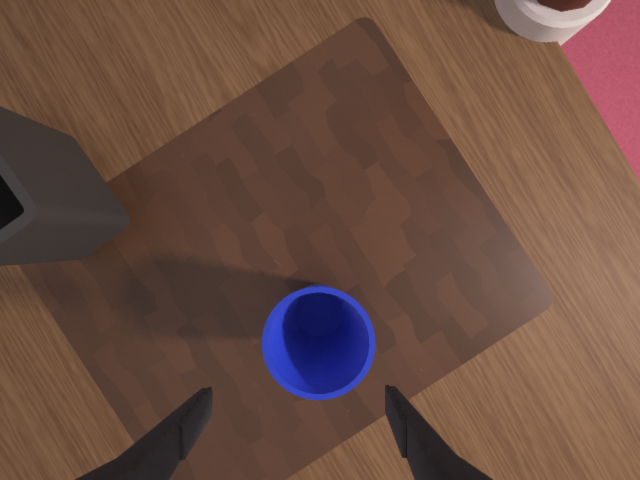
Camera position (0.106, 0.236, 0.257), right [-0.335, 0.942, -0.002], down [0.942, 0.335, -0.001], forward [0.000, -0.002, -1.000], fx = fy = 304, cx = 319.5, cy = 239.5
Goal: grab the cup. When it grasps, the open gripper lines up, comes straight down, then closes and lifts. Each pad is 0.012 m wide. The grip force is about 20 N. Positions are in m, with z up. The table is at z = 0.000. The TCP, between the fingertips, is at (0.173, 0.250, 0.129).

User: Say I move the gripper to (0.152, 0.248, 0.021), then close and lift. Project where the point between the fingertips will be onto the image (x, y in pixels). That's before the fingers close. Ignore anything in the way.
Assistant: (316, 300)

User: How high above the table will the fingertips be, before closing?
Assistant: 0.021 m

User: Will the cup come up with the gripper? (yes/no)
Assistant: yes

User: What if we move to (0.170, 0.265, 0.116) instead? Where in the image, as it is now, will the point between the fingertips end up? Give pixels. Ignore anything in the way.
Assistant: (333, 390)

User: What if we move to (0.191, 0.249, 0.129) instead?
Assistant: (282, 439)
